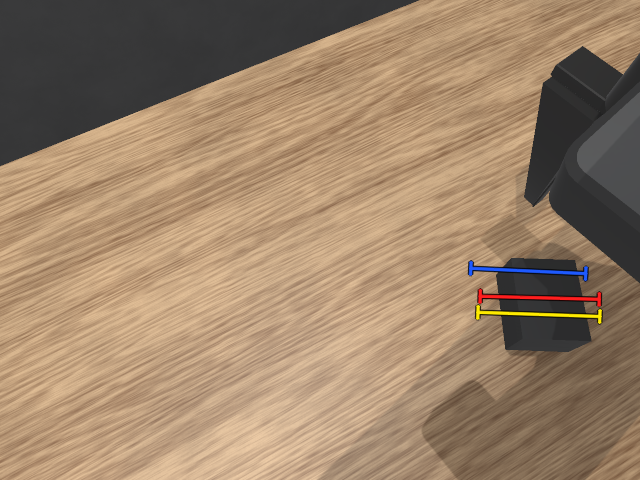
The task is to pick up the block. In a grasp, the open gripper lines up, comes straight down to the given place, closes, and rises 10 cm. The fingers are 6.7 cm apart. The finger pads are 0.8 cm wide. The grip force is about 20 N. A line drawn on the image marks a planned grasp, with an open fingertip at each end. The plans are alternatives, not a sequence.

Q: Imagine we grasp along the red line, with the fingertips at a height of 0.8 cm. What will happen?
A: It's held firmly, and lifts cleanly.

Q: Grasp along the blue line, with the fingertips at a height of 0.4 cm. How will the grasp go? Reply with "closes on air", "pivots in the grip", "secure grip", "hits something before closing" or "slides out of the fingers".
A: secure grip
